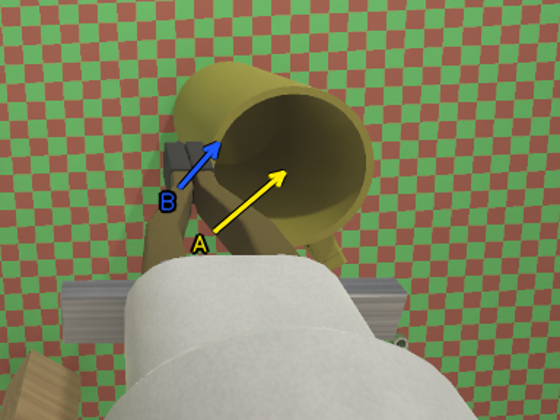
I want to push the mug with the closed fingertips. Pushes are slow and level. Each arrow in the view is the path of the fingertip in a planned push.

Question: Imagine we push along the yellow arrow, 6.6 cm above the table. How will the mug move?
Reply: It slides, and turns counterclockwise by about 30° (seen from above).
